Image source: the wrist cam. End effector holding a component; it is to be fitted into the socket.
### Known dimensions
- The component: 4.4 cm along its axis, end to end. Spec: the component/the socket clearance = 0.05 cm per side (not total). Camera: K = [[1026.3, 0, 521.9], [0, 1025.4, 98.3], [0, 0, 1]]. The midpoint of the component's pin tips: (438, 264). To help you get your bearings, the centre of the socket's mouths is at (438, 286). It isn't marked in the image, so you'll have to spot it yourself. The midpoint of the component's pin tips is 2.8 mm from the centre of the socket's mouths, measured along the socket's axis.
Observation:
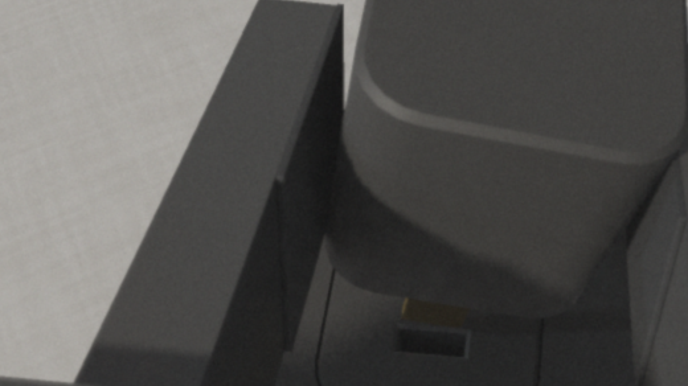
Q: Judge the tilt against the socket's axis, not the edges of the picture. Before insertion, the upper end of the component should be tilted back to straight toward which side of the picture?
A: Left
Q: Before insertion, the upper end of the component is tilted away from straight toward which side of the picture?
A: Right
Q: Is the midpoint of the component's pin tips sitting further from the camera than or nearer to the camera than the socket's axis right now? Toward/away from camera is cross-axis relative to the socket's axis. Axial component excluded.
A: Further
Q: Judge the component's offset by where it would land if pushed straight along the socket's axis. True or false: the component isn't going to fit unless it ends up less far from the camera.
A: True
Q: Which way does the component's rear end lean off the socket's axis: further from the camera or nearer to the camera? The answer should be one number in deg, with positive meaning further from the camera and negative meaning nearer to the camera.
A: -1
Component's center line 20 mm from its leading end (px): (473, 171)
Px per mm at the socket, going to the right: 9.1
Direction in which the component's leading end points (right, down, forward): [-0.23, 0.56, 0.80]
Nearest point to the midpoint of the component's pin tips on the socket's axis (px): (437, 275)
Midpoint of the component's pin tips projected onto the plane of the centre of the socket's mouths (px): (438, 275)
